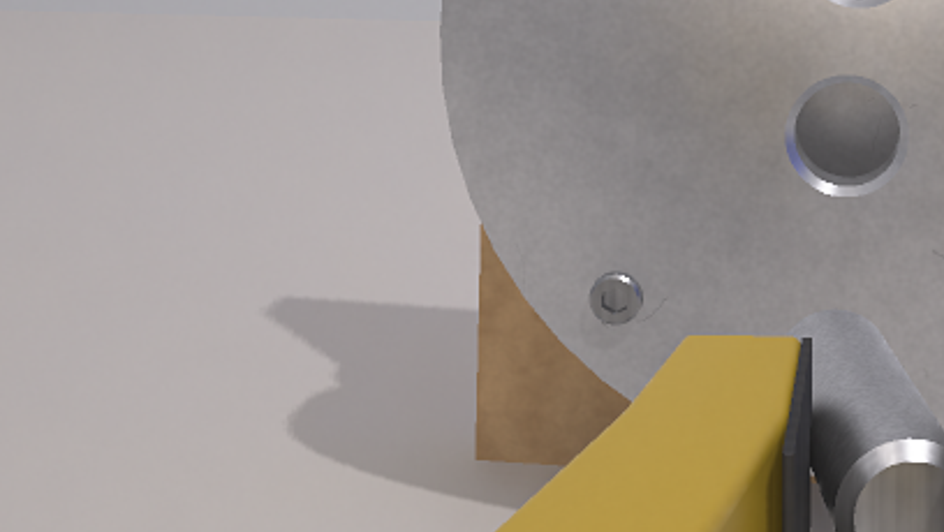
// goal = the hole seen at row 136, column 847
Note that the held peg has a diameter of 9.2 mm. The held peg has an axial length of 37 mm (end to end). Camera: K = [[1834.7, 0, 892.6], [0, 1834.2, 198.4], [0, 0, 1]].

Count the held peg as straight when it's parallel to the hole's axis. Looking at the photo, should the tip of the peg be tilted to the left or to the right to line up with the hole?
To the right.
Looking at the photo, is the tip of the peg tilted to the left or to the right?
To the left.
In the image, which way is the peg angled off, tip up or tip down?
Tip down
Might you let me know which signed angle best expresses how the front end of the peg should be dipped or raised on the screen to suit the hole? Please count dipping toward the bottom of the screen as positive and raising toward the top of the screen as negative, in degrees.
-2.6°
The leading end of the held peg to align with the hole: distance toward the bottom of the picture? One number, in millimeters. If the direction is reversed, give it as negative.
-10.9
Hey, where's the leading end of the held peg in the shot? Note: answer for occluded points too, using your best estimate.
(831, 361)
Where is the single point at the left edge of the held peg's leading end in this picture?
(788, 363)
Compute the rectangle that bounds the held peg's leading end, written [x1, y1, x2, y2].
[788, 319, 873, 403]
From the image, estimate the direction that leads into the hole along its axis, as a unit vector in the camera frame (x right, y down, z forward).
[0.00, -0.22, 0.98]
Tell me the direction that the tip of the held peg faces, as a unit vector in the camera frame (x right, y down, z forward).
[-0.16, -0.17, 0.97]
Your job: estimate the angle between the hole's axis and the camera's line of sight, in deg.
10.7°
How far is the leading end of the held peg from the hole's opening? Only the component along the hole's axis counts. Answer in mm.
Can't tell exactly from nearly end-on: roughly 30 to 50 mm. A side view would settle it.
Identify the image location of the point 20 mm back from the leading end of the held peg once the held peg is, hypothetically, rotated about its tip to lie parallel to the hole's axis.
(821, 447)
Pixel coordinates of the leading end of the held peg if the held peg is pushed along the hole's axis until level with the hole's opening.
(845, 239)
